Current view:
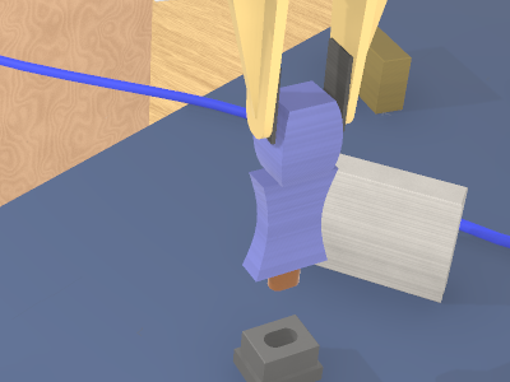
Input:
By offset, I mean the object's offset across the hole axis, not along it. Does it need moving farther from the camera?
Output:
No.
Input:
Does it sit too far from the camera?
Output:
Yes.
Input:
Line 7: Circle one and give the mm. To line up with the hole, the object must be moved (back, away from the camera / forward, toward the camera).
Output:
Forward, toward the camera, 1.7 mm
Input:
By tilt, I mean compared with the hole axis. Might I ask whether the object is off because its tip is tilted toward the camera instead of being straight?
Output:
Yes
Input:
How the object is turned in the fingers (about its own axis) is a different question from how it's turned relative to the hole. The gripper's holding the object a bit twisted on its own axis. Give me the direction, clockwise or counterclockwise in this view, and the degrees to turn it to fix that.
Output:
Clockwise, 6°
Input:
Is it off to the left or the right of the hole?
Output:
left
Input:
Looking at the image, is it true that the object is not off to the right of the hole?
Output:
Yes
